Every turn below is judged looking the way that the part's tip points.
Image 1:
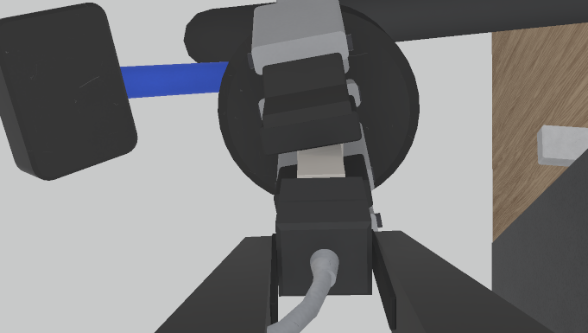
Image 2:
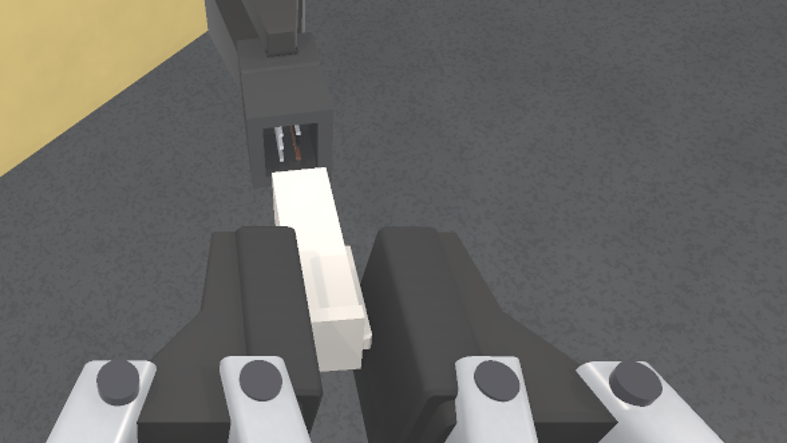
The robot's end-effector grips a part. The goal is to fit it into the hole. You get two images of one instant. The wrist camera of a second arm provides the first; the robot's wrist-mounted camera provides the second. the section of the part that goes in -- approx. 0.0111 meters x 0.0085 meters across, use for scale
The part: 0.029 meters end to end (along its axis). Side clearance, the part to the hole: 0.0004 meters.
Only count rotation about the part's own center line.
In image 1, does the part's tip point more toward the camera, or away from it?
toward
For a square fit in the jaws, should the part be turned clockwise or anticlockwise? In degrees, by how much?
clockwise, 9°
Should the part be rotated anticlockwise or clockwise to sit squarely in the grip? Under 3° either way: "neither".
clockwise
